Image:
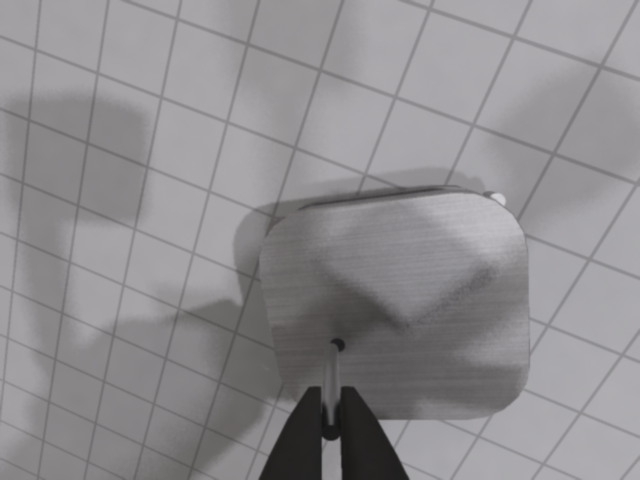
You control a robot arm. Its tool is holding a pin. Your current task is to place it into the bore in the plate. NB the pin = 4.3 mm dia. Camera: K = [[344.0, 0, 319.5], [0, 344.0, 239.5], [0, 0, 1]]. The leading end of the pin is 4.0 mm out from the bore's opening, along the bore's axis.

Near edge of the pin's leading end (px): (332, 343)
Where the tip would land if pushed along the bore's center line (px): (333, 342)
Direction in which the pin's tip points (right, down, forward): [0.03, -0.26, 0.96]
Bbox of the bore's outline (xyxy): [329, 338, 345, 352]

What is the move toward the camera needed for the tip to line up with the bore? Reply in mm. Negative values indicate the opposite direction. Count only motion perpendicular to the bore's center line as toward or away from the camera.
-0.5
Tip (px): (331, 349)
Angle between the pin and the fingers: 26.5°
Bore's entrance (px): (337, 345)

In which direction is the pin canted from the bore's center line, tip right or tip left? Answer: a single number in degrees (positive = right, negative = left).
-7.9
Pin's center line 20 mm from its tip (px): (331, 394)
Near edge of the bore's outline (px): (339, 338)
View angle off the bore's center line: 31.5°
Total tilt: 7.9°
